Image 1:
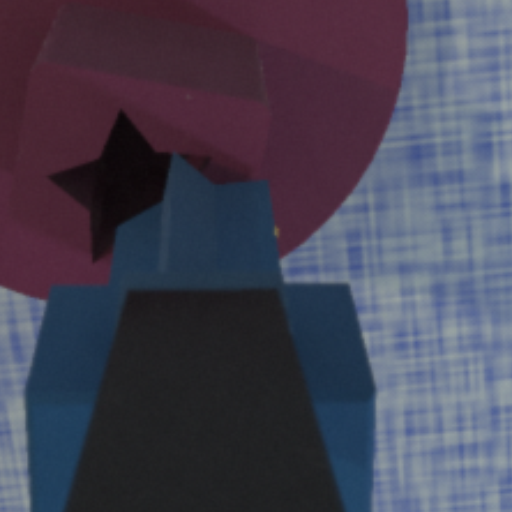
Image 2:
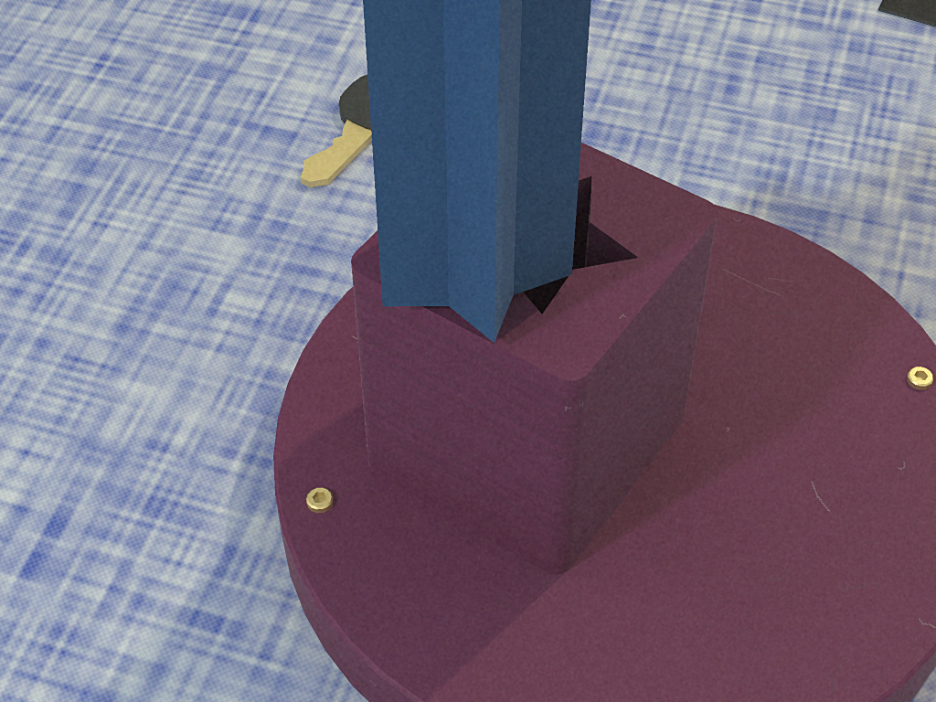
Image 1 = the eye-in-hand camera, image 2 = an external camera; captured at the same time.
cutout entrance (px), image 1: [133, 192]
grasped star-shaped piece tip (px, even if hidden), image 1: [200, 224]
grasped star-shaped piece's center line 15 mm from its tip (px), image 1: [200, 253]
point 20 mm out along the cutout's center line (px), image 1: [128, 229]
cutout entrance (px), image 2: [536, 235]
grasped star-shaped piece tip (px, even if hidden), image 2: [471, 272]
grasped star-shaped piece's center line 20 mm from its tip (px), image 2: [471, 180]
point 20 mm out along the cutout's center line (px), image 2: [540, 144]
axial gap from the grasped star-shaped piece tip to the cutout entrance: 1.4 mm
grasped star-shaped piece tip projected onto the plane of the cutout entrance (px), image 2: [471, 278]
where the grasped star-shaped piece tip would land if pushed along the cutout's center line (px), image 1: [200, 221]

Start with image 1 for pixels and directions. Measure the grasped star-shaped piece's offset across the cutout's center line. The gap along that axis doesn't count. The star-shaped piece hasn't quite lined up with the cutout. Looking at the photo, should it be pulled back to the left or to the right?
It should be pulled back to the left.

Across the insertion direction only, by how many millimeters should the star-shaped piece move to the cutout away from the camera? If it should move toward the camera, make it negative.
-5.1 mm

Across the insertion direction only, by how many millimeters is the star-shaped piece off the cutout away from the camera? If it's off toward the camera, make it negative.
+5.1 mm

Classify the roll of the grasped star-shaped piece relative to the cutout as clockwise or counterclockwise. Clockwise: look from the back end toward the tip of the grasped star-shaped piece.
counterclockwise

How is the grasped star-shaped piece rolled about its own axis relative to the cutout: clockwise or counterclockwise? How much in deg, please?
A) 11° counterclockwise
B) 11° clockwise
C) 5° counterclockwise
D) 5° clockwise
A

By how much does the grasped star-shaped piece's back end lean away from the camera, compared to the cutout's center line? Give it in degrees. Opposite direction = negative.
0

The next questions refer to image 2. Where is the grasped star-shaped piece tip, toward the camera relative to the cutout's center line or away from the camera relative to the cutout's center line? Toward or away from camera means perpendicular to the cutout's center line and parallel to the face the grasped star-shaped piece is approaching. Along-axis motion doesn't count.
toward

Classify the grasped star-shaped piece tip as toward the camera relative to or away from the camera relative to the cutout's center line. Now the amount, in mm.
9.6 mm toward
